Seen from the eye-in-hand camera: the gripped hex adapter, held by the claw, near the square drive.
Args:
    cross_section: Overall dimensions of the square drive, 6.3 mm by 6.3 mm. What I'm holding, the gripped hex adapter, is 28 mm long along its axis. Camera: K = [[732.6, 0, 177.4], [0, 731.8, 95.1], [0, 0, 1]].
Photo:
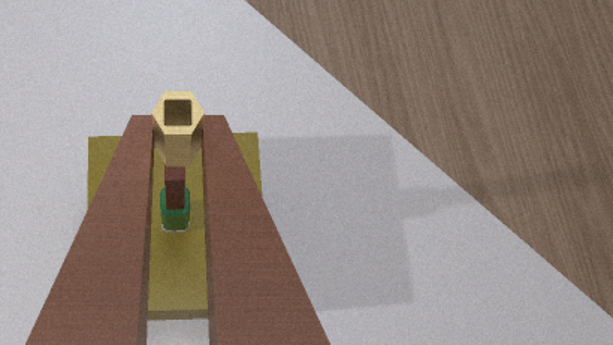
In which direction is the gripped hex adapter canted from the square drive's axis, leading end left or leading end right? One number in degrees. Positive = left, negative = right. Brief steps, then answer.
Leading end at (177, 147)
20 mm back along its center line: (177, 123)
If it were straight, that would be at (177, 123)
The difference has a component of 0.0 px left
At about 3.99 px/mm, that's 0.0 / 3.99 = 0.0 mm
Its top leans asin(0.0 / 20) = 0° that way
Answer: 0
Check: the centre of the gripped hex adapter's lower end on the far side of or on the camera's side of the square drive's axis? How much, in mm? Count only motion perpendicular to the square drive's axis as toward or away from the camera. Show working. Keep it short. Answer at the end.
Leading end at (177, 147), square drive at (174, 170)
Gap along the axis ≈ 21.8 mm
Pushed straight on, it lands at (177, 168)
Its miss has a component of 1.7 px away from the camera
Scale that way ≈ 3.19 px/mm
Offset = 1.7 / 3.19 = 0.5 mm
Answer: far side, 0.5 mm
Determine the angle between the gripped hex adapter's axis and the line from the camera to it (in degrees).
17°
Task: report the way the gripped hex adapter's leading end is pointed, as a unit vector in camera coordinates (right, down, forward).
[0.00, 0.36, 0.93]
